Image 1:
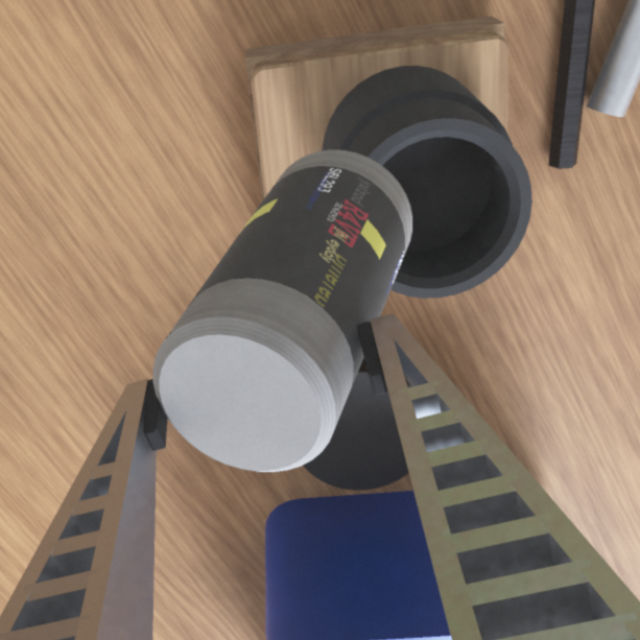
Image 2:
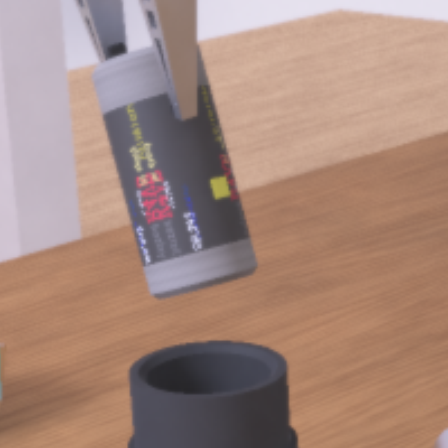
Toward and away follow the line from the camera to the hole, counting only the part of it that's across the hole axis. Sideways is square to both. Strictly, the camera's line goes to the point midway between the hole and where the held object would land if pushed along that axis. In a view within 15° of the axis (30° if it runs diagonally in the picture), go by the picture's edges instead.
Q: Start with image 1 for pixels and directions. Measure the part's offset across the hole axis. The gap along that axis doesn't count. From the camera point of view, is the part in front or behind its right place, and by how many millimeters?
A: In front, 14.4 mm
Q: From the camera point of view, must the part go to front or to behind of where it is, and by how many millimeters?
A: To behind, 14.4 mm
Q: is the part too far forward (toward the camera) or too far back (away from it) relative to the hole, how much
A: too far forward, 14.4 mm
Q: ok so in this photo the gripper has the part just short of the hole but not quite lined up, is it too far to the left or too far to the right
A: too far to the left
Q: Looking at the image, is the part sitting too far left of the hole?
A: Yes
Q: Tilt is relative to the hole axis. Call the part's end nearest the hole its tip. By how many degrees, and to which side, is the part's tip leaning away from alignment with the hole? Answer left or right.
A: 20 degrees, right
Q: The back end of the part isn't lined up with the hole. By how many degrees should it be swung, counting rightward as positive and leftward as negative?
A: +20°
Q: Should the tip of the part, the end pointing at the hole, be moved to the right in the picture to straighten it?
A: No
